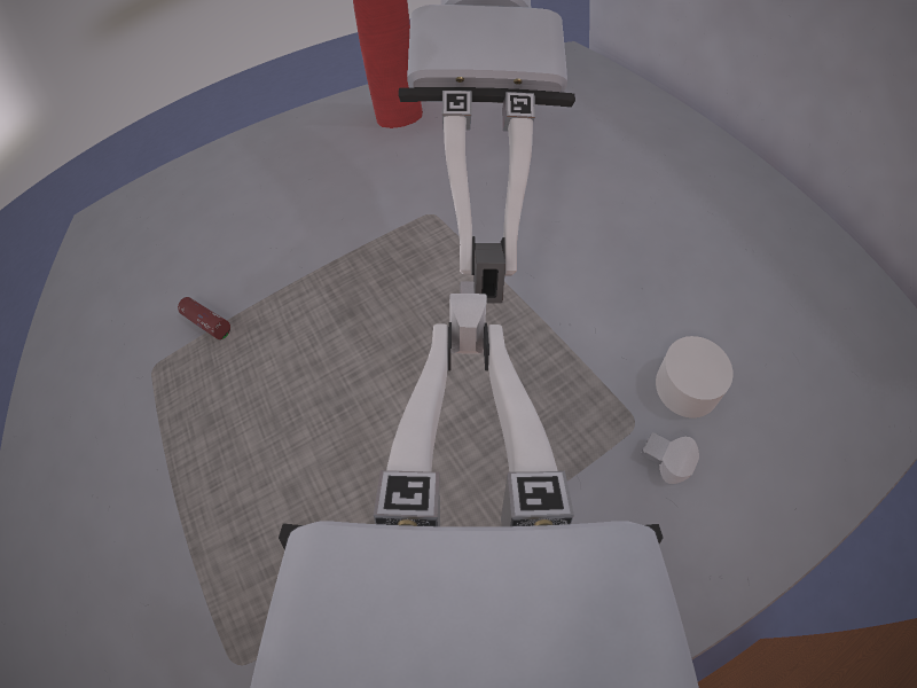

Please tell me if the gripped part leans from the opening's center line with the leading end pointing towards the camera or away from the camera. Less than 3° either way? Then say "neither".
neither

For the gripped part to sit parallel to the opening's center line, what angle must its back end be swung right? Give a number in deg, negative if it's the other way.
0
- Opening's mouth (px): [489, 283]
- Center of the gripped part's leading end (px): [466, 294]
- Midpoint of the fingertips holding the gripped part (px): [467, 333]
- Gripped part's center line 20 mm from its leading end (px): [467, 316]
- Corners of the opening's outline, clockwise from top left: [483, 269], [497, 270], [495, 296], [482, 296]
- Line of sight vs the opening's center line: 30°
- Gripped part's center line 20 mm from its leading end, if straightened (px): [467, 316]
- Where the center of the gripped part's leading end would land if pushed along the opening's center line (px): [466, 284]
